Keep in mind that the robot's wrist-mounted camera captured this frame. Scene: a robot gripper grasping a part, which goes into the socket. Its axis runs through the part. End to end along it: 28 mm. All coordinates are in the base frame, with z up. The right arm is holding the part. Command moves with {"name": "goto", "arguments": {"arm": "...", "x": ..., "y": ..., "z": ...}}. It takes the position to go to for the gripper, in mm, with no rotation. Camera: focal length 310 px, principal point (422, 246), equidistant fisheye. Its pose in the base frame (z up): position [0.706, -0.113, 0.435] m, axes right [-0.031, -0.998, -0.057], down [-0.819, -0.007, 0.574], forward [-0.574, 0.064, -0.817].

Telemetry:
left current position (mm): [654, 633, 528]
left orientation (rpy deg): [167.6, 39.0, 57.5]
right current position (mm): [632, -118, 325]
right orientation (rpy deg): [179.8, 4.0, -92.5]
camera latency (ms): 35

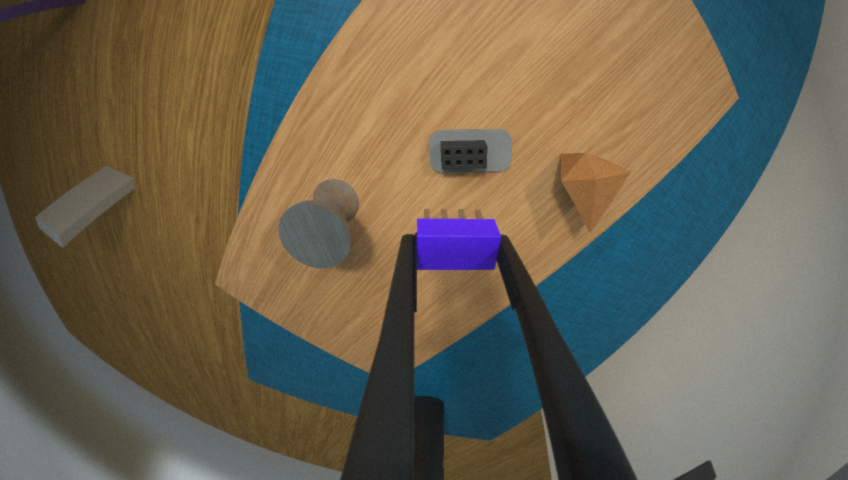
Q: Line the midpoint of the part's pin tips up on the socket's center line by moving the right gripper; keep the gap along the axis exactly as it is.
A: {"name": "goto", "arguments": {"arm": "right", "x": 633, "y": -129, "z": 325}}
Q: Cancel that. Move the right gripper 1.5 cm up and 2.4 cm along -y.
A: {"name": "goto", "arguments": {"arm": "right", "x": 632, "y": -142, "z": 340}}
